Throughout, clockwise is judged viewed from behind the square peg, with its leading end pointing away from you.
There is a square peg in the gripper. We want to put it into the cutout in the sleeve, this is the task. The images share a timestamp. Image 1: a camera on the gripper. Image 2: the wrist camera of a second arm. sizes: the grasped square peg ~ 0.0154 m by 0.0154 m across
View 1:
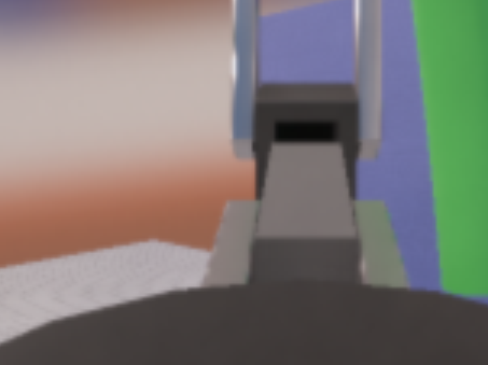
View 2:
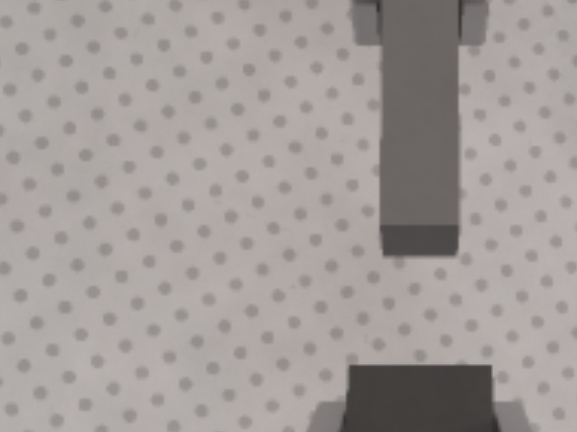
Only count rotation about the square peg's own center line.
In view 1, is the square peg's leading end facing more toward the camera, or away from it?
Away
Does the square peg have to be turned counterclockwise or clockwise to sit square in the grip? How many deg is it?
0 degrees
